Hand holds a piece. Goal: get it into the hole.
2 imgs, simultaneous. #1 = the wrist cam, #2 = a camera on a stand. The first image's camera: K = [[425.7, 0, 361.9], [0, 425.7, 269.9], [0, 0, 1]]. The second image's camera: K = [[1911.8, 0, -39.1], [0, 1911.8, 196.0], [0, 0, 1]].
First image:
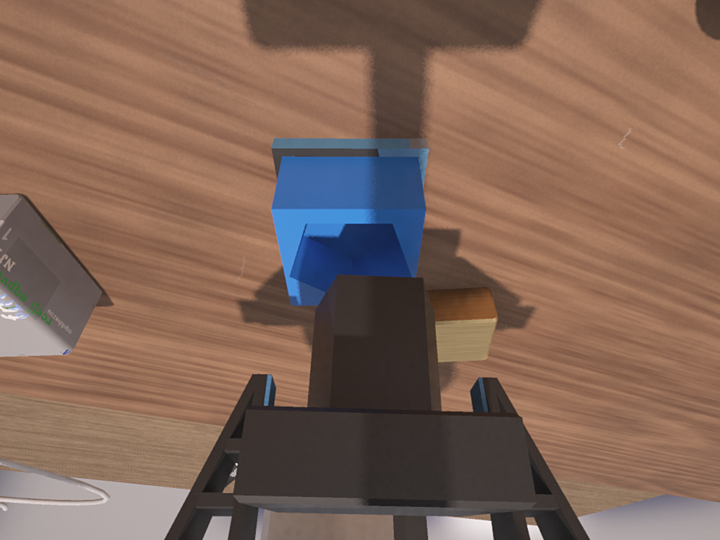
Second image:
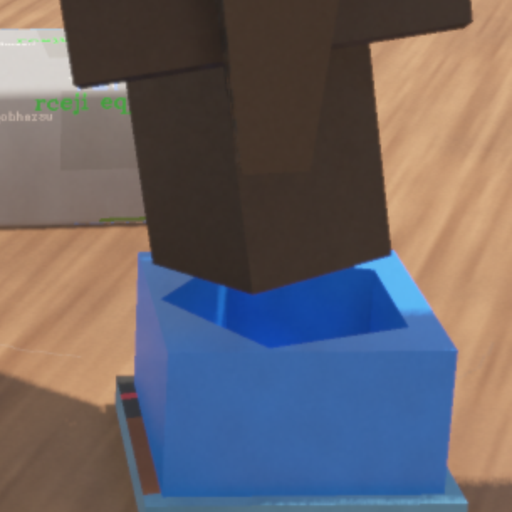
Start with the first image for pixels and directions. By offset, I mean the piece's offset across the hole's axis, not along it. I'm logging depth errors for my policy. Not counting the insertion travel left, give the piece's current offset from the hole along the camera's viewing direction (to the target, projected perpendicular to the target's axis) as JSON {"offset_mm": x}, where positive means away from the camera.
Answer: {"offset_mm": 3.6}

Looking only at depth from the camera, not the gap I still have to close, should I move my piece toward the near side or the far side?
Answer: Toward the near side.

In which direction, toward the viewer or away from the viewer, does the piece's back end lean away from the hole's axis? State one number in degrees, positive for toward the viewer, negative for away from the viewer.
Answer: -9.6

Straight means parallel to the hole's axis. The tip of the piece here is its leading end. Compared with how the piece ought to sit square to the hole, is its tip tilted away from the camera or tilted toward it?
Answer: Toward it

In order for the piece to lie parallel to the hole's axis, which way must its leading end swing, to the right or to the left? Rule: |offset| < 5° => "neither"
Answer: neither

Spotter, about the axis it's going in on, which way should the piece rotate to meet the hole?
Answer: Counterclockwise

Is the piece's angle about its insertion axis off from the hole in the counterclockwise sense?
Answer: No.

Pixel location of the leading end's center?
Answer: x=376, y=302

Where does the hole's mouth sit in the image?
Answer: x=350, y=263

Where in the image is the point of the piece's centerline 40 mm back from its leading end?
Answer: x=376, y=462

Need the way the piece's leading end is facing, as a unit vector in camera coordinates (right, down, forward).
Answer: [0.02, -0.85, 0.52]

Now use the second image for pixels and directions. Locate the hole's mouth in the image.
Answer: x=288, y=298

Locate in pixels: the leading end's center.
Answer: x=276, y=245

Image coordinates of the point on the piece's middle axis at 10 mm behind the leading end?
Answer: x=268, y=179

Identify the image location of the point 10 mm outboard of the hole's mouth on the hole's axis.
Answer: x=291, y=235

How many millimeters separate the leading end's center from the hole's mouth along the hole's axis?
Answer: 11.2 mm

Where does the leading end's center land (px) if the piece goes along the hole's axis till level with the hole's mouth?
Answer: x=272, y=317

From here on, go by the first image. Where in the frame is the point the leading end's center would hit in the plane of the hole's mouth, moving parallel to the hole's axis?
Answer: x=375, y=271
